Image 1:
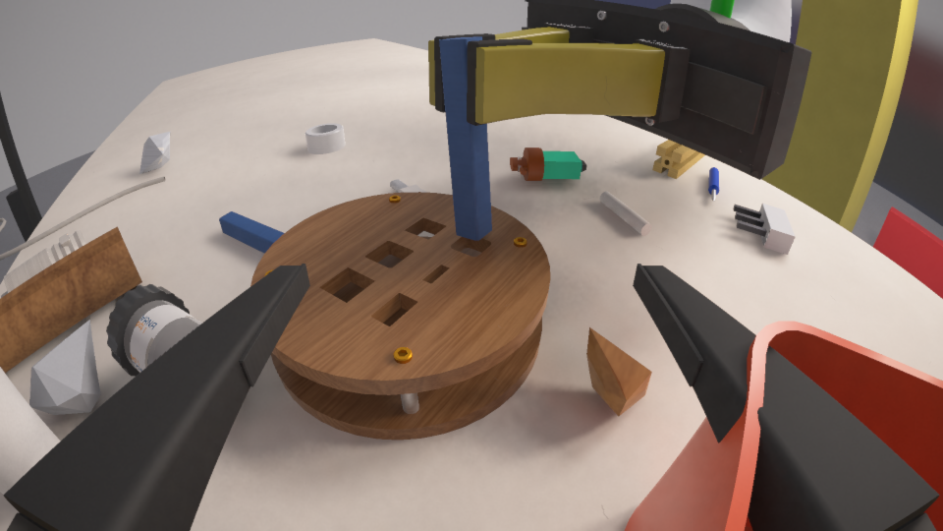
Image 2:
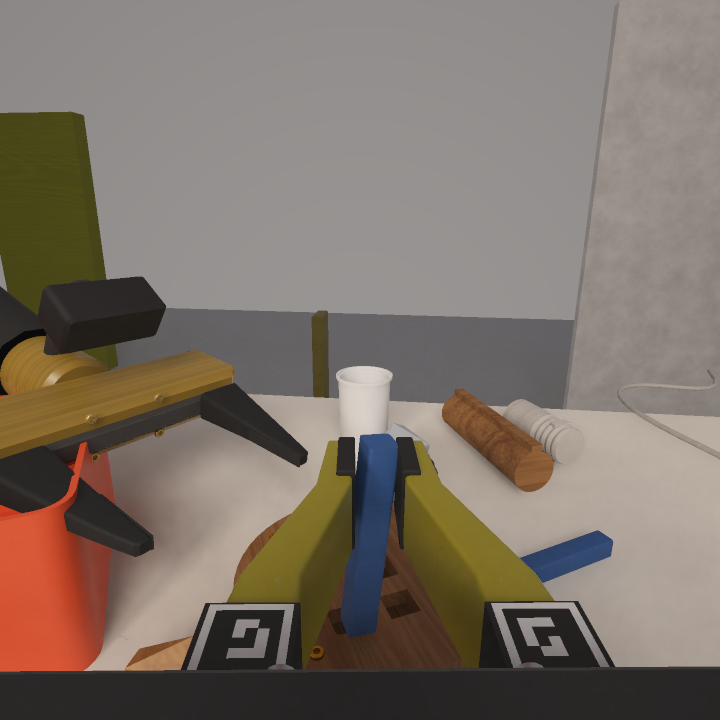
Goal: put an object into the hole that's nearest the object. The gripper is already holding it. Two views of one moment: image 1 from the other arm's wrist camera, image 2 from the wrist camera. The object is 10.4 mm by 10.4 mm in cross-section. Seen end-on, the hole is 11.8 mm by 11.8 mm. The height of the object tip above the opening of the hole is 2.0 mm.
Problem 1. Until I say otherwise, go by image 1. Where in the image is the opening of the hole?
[471, 244]
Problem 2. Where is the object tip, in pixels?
[474, 231]
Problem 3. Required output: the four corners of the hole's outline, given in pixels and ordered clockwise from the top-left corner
[448, 247], [466, 232], [493, 242], [476, 258]
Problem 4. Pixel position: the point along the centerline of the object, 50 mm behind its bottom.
[464, 97]
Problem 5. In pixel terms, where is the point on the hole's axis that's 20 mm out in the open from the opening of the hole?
[471, 195]
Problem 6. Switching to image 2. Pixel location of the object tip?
[358, 623]
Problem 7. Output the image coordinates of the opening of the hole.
[346, 618]
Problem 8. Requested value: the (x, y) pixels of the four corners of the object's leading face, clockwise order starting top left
[339, 615], [366, 610], [377, 632], [348, 638]
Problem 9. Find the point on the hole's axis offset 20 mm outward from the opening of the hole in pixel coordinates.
[346, 572]
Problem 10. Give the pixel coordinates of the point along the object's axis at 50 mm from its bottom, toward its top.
[373, 496]
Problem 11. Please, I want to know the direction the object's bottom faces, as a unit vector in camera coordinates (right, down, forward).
[-0.10, 0.96, 0.26]
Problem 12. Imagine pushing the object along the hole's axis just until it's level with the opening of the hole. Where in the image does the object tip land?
[358, 628]
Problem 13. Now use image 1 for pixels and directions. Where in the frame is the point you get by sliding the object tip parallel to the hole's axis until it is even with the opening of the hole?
[474, 236]
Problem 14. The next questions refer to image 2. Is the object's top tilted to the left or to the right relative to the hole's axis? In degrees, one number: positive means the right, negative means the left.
5
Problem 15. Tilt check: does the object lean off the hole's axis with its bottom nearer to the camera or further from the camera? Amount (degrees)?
Nearer, 1°
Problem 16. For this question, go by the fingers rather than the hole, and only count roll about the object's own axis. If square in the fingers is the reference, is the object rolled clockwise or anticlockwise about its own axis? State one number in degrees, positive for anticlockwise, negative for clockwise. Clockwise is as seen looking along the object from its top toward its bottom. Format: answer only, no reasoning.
19
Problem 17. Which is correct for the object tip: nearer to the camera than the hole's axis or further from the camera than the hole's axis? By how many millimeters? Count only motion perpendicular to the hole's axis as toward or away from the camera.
Nearer, 4 mm
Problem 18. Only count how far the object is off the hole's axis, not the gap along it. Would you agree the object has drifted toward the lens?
Yes
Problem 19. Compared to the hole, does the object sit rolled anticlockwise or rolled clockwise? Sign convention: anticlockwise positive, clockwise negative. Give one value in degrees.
-1
